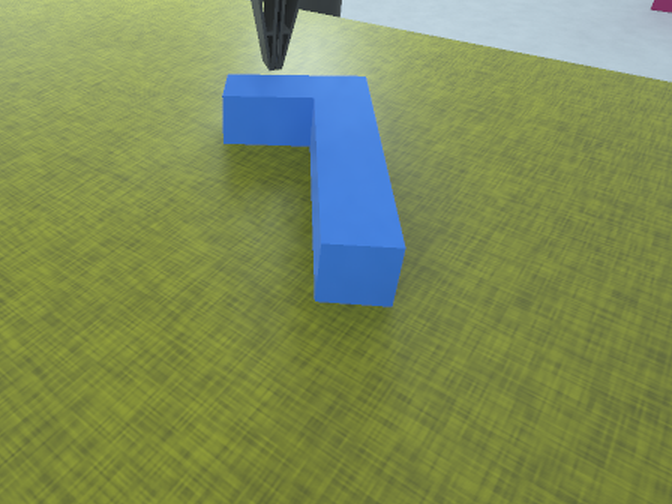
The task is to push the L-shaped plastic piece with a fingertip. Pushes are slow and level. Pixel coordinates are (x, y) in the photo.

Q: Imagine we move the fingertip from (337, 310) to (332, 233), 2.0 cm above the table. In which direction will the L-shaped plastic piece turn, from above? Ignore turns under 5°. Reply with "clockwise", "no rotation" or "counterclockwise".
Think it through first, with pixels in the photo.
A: In the photo, it goes mostly up.
The center of mass is at (323, 152). Projected to the push's height, it's at (324, 137).
The push's line passes through the center of mass.
Pushing up, through the center of mass, slides it with almost no turn.
Answer: no rotation
